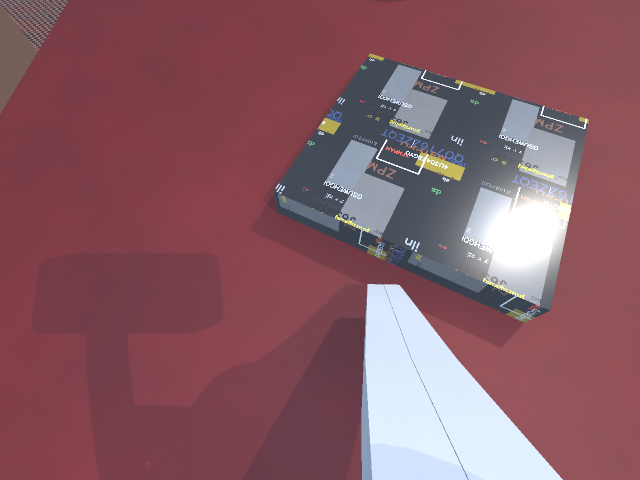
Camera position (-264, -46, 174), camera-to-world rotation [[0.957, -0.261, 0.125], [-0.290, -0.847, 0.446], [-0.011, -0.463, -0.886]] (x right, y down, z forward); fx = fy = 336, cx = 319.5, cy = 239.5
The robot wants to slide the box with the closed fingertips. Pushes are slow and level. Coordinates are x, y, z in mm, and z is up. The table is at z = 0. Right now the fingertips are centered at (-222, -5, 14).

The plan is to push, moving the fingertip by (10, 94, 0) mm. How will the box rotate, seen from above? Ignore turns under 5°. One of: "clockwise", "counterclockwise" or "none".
clockwise
